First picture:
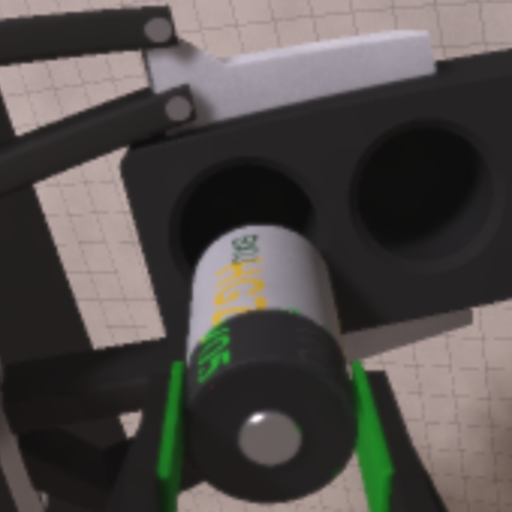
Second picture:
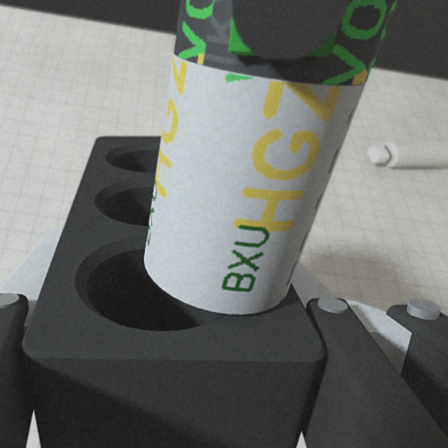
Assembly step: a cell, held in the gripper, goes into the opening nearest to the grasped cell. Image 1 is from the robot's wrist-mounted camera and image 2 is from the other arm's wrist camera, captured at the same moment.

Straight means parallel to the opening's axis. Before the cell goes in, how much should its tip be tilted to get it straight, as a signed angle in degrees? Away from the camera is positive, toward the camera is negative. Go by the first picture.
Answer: +7°

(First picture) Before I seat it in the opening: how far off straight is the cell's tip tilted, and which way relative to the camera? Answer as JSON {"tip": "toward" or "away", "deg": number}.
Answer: {"tip": "toward", "deg": 7}

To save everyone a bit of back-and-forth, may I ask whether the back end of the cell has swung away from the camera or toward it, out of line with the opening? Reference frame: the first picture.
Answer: Away

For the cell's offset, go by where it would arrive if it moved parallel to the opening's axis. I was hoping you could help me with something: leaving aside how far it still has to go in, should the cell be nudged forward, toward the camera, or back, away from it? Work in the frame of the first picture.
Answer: forward

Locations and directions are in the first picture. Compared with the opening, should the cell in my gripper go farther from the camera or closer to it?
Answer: It should go closer to the camera.

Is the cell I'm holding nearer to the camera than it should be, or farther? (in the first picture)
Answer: It's farther than it should be.

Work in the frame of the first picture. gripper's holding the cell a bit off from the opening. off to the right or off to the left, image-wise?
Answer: to the right
